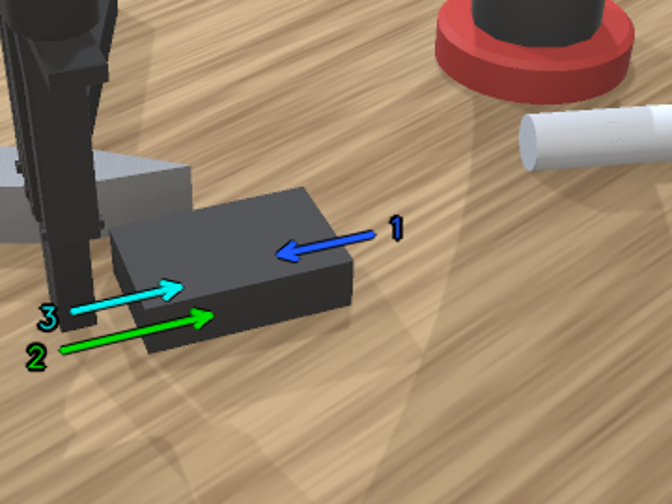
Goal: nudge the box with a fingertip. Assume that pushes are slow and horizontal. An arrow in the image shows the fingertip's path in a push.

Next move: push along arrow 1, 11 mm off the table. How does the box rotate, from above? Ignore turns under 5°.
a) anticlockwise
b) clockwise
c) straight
c

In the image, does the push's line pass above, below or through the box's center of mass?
Through it

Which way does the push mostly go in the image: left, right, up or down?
left

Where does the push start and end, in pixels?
From (371, 234) to (280, 254)
